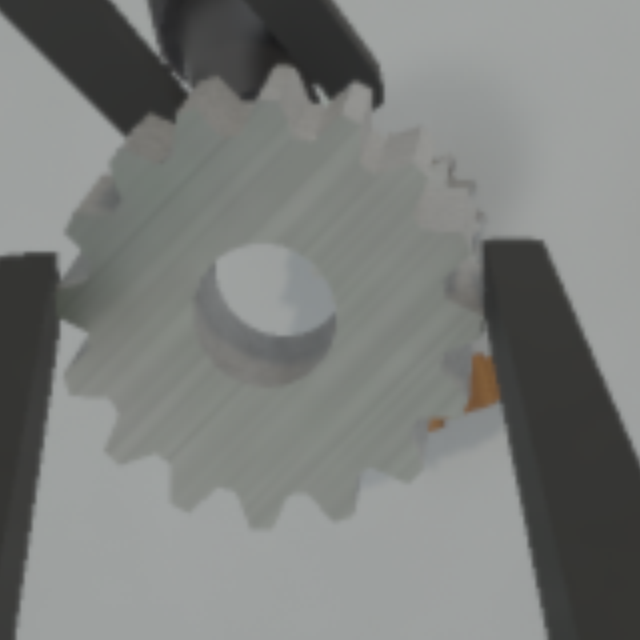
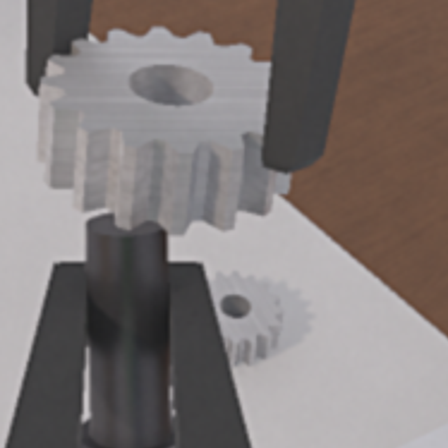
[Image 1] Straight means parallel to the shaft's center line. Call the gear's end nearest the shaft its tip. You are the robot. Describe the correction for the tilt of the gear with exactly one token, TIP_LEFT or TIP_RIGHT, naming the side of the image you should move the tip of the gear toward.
TIP_LEFT
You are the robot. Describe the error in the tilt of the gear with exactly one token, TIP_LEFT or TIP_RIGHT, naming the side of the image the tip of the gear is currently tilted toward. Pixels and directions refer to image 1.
TIP_RIGHT
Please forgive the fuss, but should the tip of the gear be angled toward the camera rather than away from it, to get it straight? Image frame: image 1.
Yes
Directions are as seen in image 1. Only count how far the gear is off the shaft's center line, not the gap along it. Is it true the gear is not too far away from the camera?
No
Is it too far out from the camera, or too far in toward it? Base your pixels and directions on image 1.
Too far out from the camera, 8.7 mm.
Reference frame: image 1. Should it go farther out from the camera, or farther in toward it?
Farther in toward the camera, 8.7 mm.
